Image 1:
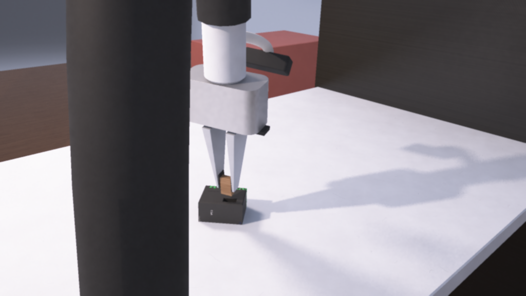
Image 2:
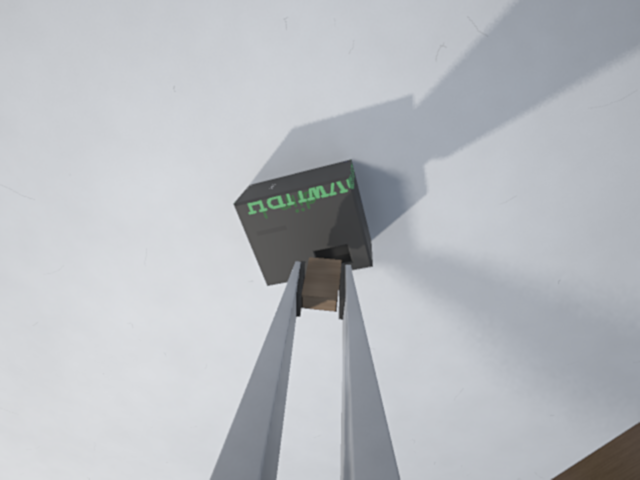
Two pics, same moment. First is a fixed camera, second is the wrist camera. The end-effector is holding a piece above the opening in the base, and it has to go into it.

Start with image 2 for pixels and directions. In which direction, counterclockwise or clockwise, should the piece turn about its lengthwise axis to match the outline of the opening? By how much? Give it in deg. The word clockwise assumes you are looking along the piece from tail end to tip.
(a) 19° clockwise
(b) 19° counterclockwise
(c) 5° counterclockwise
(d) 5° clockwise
b

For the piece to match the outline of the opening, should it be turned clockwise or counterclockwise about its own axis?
counterclockwise

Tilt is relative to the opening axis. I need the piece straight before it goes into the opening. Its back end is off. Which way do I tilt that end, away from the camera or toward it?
Toward the camera.
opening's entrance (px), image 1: [229, 200]
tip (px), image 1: [227, 193]
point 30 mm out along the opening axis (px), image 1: [230, 180]
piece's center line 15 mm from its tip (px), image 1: [227, 184]
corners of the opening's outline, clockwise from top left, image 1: [224, 197], [237, 198], [236, 202], [222, 201]
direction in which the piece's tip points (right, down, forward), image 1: [0.02, 0.86, 0.51]
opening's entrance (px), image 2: [333, 256]
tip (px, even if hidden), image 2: [324, 264]
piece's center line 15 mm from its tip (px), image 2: [322, 284]
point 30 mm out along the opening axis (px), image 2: [328, 289]
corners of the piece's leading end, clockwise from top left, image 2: [310, 257], [339, 260], [338, 270], [310, 268]
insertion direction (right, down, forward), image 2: [0.10, -0.46, 0.88]
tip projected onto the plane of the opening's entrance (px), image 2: [326, 255]
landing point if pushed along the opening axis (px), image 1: [227, 199]

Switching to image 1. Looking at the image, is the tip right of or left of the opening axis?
left

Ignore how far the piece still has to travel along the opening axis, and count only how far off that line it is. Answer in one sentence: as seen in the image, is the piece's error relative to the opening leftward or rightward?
Its error is leftward.

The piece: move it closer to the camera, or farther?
Closer

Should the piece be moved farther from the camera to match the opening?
No
